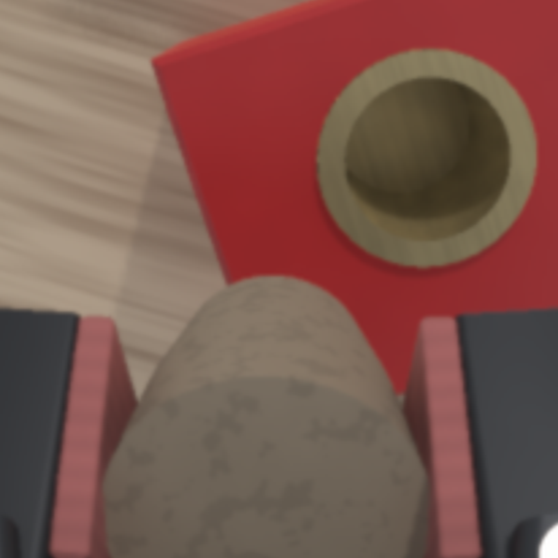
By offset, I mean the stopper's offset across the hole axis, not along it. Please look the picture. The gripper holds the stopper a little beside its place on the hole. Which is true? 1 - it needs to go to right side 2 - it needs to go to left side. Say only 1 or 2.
1
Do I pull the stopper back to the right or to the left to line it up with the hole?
right
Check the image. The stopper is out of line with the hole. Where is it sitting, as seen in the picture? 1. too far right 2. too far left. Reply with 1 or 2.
2
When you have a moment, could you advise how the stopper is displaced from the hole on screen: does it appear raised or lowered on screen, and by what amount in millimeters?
Lowered, 13.0 mm
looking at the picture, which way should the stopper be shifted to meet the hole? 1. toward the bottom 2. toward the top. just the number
2
